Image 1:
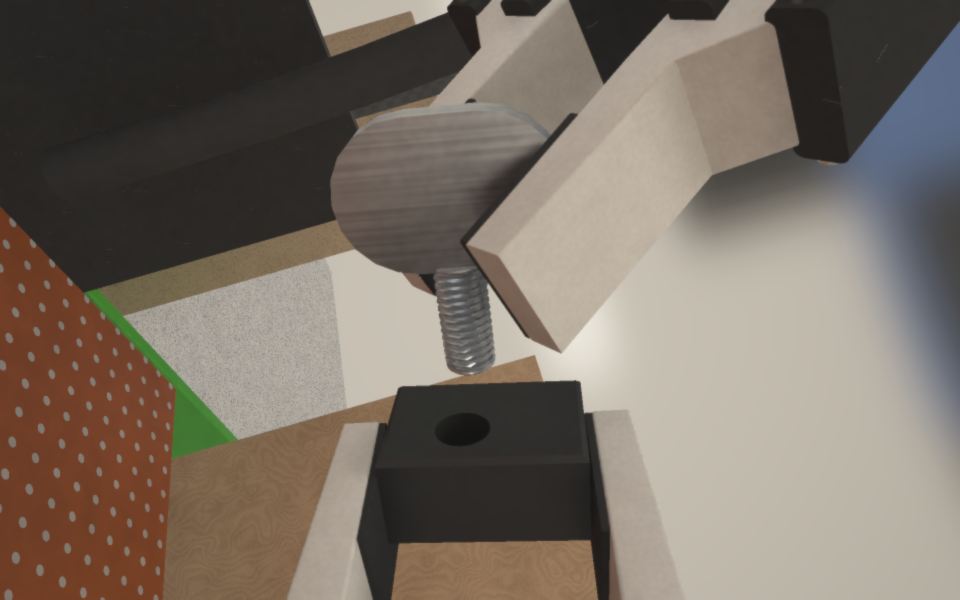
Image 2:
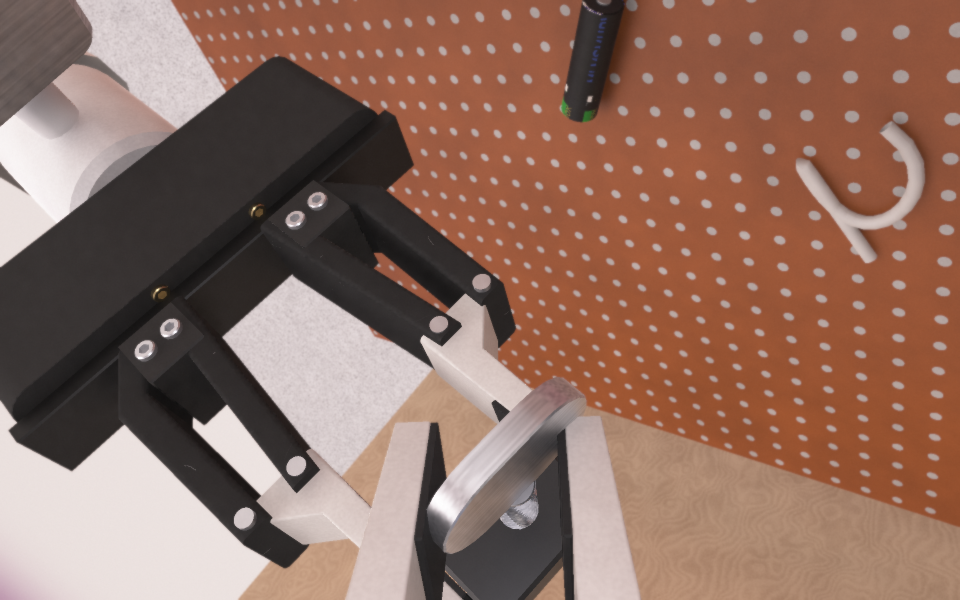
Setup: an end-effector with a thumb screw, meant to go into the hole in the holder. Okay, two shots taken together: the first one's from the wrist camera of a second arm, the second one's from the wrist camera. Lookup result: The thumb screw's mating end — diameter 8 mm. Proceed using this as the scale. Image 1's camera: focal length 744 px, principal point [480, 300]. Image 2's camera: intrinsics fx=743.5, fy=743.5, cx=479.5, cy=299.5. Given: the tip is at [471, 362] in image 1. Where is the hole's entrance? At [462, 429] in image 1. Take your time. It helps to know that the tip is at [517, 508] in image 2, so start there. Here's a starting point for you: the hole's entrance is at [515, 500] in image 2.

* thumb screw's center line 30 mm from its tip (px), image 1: [447, 179]
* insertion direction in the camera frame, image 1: [0.08, 0.90, 0.44]
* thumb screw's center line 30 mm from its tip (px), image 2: [507, 461]
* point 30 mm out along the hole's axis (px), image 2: [505, 461]
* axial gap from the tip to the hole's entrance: 10 mm
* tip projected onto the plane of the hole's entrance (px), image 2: [520, 519]
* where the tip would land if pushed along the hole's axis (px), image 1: [476, 416]
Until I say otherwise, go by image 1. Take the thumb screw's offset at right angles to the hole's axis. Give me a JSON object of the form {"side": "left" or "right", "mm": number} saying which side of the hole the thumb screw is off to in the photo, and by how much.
{"side": "right", "mm": 2}
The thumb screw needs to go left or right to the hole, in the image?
Left
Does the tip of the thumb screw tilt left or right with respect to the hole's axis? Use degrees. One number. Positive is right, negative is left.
2
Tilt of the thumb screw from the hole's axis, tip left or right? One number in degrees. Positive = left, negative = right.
-2
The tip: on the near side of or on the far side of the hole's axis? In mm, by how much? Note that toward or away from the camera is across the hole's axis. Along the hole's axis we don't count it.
far side, 3 mm
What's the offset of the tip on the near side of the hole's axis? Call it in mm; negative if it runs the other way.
-3
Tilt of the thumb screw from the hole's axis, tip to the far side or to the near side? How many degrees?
far side, 1°
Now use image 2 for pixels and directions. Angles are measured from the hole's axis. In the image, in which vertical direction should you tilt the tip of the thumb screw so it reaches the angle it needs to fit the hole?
Up
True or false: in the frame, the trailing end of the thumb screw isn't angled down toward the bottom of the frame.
True
